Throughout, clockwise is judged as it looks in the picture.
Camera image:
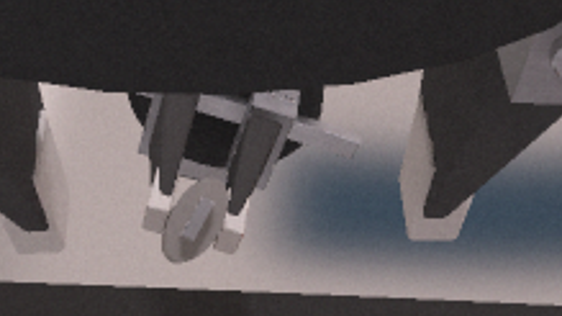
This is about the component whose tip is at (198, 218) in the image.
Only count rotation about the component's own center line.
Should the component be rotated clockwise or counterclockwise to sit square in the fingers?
counterclockwise
